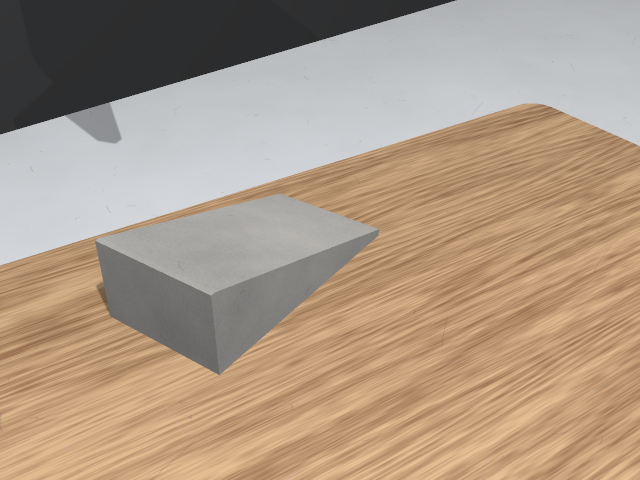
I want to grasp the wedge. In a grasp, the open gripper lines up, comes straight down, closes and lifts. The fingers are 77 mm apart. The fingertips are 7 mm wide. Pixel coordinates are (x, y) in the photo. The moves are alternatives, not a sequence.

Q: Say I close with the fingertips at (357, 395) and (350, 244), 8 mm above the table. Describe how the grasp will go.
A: A finger hits the wedge on the way in.

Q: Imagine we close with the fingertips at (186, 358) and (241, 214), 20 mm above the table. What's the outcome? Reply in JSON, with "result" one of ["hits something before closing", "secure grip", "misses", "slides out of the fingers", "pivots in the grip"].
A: {"result": "slides out of the fingers"}

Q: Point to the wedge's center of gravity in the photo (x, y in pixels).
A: (229, 266)
